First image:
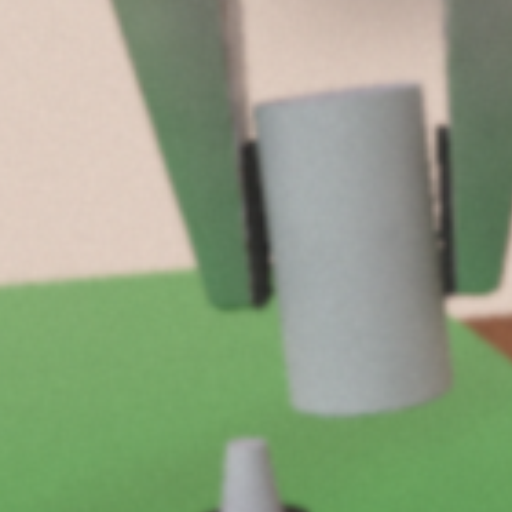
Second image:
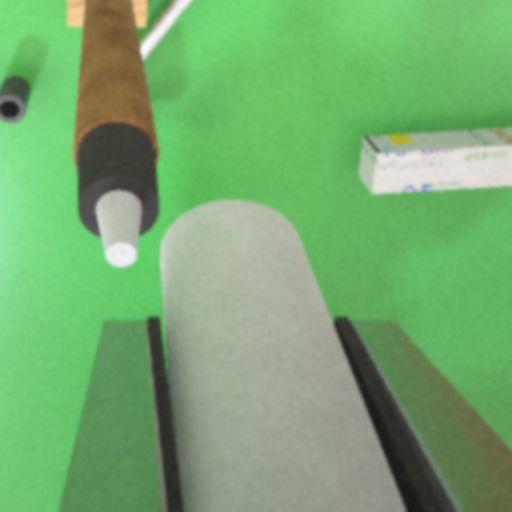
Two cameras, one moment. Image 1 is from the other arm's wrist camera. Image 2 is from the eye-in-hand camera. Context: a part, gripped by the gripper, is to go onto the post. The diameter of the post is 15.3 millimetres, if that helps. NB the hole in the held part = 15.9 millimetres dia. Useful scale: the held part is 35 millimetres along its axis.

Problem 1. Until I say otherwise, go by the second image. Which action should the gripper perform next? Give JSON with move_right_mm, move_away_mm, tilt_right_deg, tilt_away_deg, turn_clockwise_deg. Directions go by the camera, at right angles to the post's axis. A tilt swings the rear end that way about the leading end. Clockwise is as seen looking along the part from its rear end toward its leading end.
{"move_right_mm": -15.4, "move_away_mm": 1.8, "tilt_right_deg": 4, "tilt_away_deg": -1, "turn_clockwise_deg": 0}
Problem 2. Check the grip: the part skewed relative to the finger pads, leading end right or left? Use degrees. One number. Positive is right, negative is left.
3
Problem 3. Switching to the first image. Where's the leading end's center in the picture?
(372, 395)
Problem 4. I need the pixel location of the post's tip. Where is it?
(246, 443)
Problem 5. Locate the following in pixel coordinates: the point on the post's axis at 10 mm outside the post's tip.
(239, 359)
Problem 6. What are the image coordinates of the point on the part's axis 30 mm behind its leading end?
(341, 139)
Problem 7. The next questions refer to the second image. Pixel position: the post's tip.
(121, 254)
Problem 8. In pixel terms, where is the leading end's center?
(229, 253)
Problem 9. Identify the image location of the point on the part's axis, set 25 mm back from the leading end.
(279, 479)
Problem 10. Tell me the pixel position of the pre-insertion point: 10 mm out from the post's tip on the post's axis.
(124, 317)
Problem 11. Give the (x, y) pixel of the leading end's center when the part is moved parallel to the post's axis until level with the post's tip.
(222, 230)
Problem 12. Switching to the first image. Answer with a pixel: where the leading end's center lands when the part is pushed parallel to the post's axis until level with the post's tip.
(374, 427)
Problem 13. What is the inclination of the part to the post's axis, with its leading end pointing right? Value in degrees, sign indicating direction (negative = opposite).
3
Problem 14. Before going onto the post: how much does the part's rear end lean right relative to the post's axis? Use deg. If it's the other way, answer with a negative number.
-3
